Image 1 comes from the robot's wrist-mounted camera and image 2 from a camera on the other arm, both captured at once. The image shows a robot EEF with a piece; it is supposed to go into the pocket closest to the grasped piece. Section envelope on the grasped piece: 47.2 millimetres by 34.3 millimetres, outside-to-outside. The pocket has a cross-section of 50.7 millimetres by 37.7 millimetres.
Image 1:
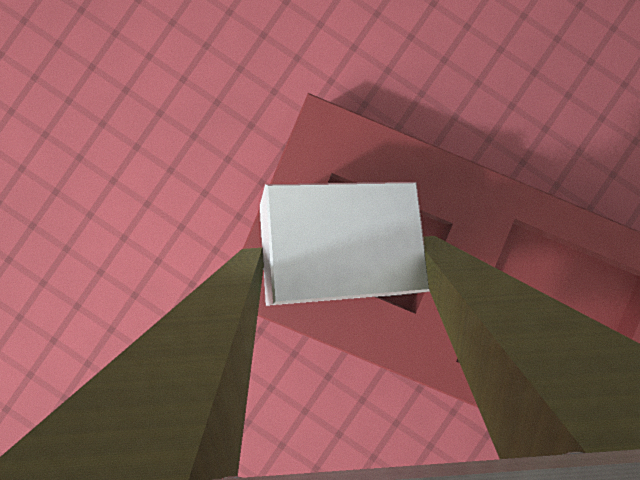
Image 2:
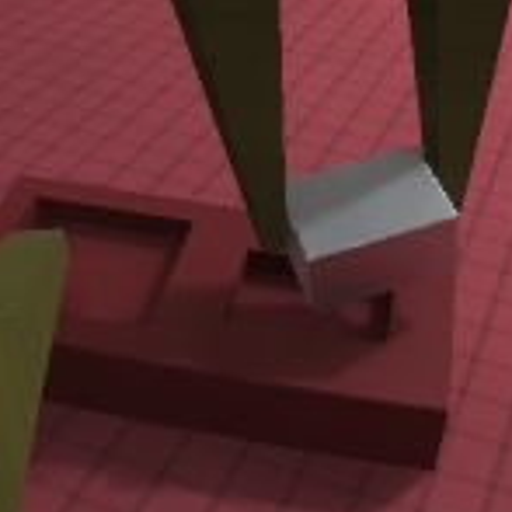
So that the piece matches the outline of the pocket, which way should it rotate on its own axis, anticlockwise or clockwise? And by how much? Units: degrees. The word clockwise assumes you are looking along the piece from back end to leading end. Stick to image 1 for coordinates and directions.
clockwise, 26°

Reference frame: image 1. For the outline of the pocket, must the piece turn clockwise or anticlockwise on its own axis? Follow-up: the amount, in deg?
clockwise, 26°

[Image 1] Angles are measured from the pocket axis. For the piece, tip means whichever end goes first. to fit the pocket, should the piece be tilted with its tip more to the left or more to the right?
right

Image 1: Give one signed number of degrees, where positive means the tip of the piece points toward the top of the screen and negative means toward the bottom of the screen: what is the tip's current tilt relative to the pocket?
-9

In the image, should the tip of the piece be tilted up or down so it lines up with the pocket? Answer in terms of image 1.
up

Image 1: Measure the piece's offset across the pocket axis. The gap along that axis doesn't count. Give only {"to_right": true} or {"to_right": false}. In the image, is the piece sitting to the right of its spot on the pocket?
{"to_right": false}

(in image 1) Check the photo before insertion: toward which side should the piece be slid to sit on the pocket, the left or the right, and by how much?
The right, 17.4 mm

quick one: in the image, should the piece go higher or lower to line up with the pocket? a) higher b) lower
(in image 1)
a

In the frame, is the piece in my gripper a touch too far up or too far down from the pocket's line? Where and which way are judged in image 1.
down
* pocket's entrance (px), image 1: (373,243)
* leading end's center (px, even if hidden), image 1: (329,251)
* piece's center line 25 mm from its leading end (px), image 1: (349,239)
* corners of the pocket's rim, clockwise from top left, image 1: (331,172), (453,223), (415,314), (293,263)
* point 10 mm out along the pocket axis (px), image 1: (377,243)
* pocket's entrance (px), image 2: (313,294)
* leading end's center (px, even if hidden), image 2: (366,255)
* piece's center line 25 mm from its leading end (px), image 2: (364,200)
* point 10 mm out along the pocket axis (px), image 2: (316,269)
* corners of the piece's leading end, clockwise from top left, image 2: (283,240), (413,202), (452,271), (314,313)
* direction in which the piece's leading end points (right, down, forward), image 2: [0.10, 0.70, 0.71]
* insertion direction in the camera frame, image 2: [-0.07, 0.83, 0.55]
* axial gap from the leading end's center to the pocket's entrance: 11.6 mm
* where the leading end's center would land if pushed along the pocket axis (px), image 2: (362,284)
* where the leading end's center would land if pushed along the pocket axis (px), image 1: (328,250)

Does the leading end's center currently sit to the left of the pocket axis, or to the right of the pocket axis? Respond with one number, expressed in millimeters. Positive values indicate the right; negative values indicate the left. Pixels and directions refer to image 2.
15.3

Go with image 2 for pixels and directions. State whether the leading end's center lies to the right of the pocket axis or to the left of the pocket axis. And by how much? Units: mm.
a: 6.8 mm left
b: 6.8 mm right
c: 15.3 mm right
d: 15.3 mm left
c
